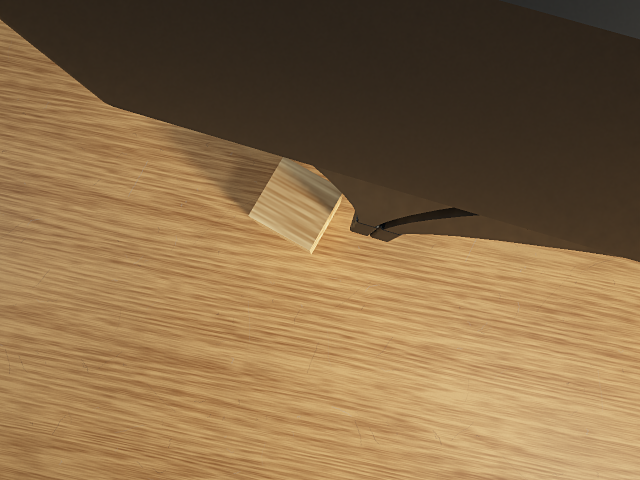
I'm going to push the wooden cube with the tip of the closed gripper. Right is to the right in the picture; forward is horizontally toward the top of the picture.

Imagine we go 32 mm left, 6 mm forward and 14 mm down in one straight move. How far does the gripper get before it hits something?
About 10 mm
